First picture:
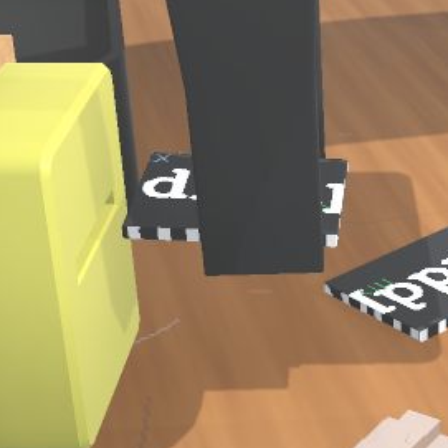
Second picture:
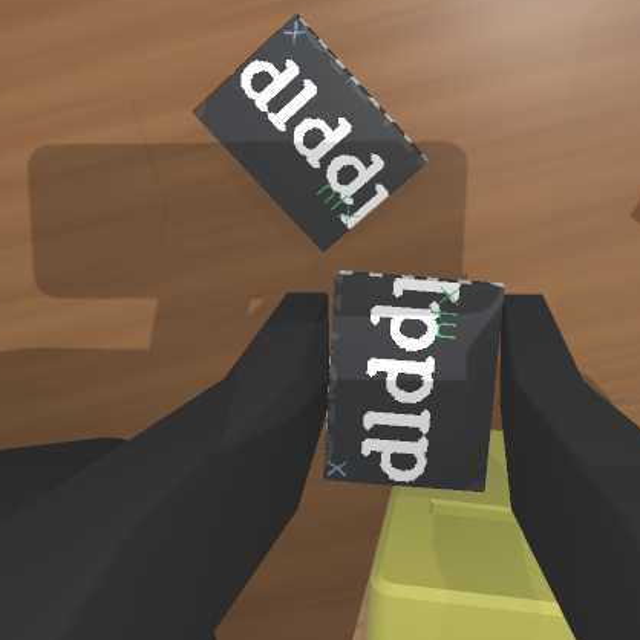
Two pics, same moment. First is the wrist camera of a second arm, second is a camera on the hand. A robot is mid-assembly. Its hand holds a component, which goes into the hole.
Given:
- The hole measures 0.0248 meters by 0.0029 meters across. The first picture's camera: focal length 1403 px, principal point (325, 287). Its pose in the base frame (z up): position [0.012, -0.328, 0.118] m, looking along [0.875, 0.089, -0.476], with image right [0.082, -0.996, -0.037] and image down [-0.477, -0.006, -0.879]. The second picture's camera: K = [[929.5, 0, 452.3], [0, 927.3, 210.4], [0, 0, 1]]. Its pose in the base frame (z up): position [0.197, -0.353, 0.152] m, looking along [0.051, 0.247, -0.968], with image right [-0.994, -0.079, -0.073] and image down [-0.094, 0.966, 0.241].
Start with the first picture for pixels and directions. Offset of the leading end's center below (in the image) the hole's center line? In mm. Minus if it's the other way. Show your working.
Leading end at (137, 193), hole at (98, 231)
Gap along the axis ≈ 2.2 mm
Pushed straight in, it lands at (123, 193)
Its miss has a component of 38.0 px up in the image
Scale that way ≈ 6.67 px/mm
Offset = 38.0 / 6.67 = 5.7 mm
=> -5.7

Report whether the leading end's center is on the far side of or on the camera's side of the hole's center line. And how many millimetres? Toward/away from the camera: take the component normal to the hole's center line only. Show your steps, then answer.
The first picture: leading end at (137, 193), hole at (98, 231)
The second picture: leading end at (404, 483), hole at (516, 515)
Let g be the gap along the axis, d the offset away from the first picture's camera, and s the offset downward in the first picture
s ≈ -5.7 mm
In the first picture it looks 6.1 mm out along the axis: 0.97 g + 0.25 d = 6.1
In the second picture it looks -17.1 mm across the axis (right is positive): -0.92 d + 0.38 s = -17.1
Solving: g = 2.1 mm, d = 16.2 mm
=> Far side, 16.2 mm

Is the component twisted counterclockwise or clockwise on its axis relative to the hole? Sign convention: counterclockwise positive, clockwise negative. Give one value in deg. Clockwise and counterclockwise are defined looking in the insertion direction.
4
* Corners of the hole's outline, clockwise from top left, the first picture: (115, 186), (117, 204), (79, 281), (76, 262)
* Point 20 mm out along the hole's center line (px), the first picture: (235, 231)
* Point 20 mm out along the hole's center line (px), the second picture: (529, 390)
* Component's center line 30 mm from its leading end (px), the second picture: (419, 291)
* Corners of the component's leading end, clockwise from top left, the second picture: (325, 474), (484, 486), (484, 493), (323, 480)
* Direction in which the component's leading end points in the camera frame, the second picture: [-0.08, 0.97, 0.21]
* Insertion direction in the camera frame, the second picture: [-0.08, 0.97, 0.25]
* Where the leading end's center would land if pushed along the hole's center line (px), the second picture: (403, 496)
